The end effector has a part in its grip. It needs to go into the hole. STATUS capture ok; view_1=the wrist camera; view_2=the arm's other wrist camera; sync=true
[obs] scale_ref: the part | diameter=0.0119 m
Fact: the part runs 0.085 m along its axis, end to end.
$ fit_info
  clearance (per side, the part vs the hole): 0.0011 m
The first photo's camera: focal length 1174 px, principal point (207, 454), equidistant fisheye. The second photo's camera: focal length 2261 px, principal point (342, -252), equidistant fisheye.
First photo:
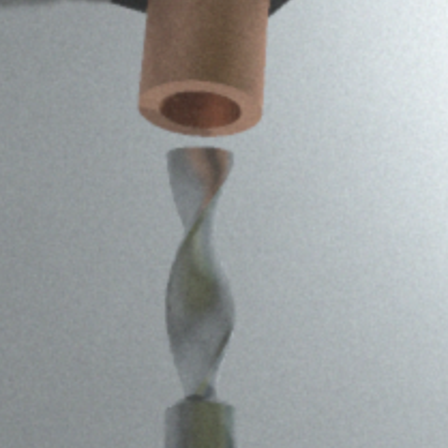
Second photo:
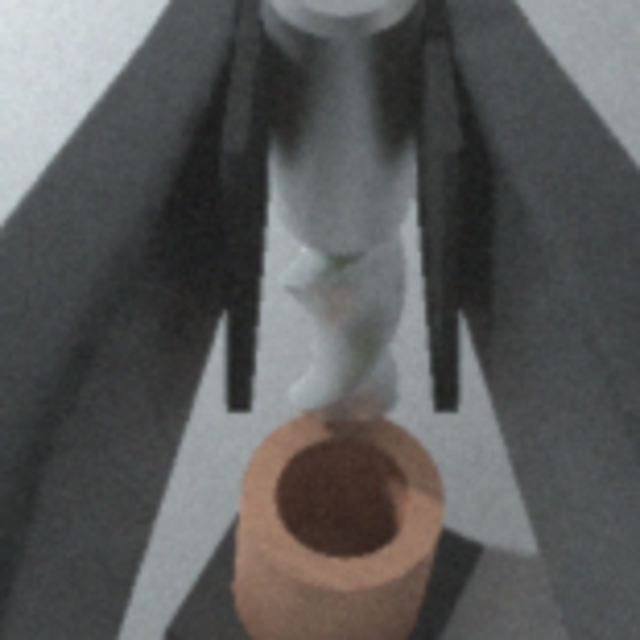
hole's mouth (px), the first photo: (200, 110)
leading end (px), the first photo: (200, 154)
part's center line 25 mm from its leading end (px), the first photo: (200, 282)
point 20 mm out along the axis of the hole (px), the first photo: (191, 218)
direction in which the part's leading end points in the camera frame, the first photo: [0.00, -0.96, 0.28]
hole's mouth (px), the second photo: (343, 497)
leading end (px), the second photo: (342, 398)
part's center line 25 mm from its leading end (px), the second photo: (342, 301)
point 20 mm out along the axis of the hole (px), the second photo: (357, 409)
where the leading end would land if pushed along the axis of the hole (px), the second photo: (340, 415)
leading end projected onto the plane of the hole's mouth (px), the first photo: (201, 134)
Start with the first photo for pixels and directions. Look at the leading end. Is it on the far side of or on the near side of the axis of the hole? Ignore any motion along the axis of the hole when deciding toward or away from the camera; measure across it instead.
far side
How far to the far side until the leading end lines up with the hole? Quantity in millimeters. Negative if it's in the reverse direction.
-10
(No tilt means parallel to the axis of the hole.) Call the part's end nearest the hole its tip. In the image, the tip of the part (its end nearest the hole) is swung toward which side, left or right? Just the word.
left
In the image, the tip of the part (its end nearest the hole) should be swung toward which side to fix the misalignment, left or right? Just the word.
right
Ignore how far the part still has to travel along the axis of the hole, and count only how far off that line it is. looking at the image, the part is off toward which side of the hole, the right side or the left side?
the right side
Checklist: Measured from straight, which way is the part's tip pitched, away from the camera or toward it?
The tip is pitched 7° away from the camera.
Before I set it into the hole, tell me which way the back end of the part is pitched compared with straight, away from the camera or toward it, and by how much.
Toward the camera by 7°
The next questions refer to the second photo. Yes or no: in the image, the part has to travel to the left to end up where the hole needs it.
No
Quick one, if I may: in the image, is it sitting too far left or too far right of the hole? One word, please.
left
